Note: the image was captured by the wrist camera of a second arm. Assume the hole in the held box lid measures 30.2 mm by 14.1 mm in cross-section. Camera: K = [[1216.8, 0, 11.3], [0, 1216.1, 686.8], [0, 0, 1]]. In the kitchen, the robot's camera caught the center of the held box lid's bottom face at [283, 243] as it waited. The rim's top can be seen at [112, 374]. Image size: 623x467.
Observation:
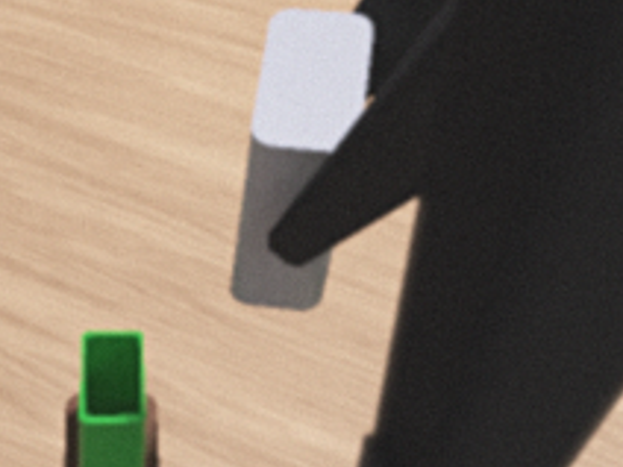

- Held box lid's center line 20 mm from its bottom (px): [299, 152]
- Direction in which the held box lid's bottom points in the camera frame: [0.06, 0.45, 0.89]
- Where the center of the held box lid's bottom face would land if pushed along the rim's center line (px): [271, 331]
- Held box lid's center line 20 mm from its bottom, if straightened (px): [297, 137]

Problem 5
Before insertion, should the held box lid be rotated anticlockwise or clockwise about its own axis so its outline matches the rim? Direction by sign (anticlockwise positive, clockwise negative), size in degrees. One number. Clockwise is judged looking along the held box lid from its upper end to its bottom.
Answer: 9.7

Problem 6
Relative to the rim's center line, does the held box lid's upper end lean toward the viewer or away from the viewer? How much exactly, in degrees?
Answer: 12.1° toward

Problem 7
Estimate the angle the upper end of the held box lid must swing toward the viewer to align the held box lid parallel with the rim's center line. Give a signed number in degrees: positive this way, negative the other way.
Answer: -12.1

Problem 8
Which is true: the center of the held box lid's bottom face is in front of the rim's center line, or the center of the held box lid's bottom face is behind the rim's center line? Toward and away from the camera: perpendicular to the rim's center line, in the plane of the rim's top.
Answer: Behind

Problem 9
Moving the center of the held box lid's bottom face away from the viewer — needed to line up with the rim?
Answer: No
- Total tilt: 12.2°
